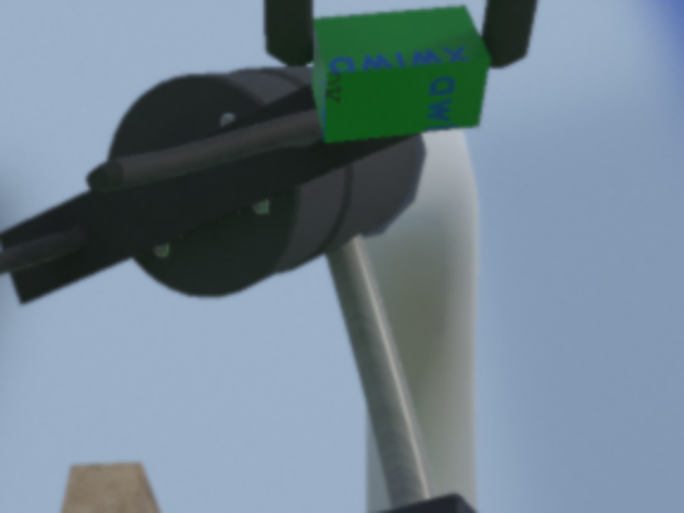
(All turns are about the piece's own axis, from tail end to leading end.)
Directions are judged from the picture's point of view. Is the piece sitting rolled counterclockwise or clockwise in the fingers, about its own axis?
Counterclockwise
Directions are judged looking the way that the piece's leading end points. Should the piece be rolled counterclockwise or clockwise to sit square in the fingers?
Clockwise
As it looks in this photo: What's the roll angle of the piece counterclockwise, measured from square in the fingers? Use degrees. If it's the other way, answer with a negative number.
9
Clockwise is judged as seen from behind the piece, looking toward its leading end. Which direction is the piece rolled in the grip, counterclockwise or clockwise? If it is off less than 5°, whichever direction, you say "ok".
Counterclockwise
